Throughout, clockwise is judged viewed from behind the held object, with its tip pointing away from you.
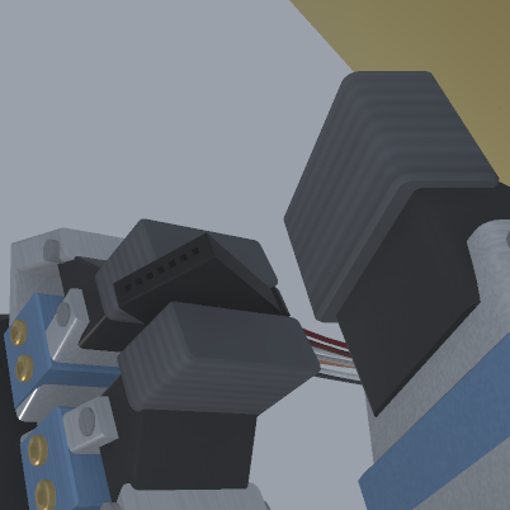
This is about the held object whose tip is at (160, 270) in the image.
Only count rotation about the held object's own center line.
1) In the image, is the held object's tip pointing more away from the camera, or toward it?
Toward
